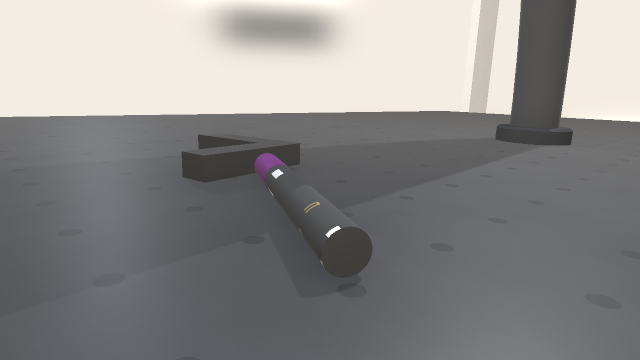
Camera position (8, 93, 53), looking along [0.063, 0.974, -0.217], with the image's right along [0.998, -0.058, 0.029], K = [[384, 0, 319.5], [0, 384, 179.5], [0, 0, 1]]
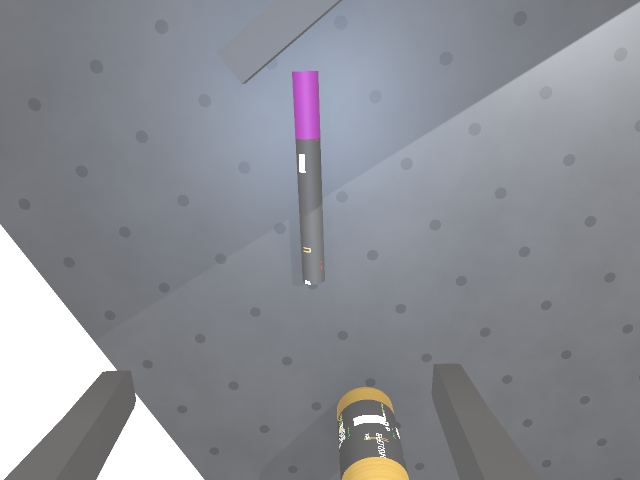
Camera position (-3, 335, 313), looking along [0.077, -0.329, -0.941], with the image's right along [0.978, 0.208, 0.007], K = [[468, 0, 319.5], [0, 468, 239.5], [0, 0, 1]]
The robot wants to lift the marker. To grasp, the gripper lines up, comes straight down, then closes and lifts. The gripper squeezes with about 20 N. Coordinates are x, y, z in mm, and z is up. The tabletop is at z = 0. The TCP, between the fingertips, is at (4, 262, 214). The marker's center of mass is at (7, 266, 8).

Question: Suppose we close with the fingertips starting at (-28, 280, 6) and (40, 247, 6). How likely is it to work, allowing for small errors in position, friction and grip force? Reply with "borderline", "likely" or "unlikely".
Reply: borderline
